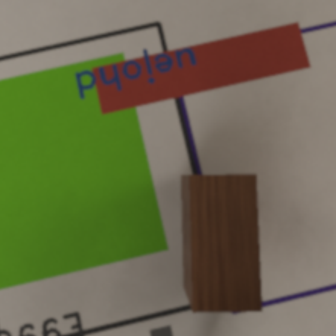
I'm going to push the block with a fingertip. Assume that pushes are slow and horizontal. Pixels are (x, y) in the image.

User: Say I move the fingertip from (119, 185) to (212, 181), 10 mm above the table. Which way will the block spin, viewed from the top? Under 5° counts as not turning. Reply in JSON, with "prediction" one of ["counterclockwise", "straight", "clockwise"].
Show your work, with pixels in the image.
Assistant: In the image, it goes mostly right.
The center of mass is at (216, 235). Projected to the push's height, it's at (213, 232).
The push's line passes above the center of mass.
Pushing right, above the center of mass, turns it clockwise.
Answer: {"prediction": "clockwise"}
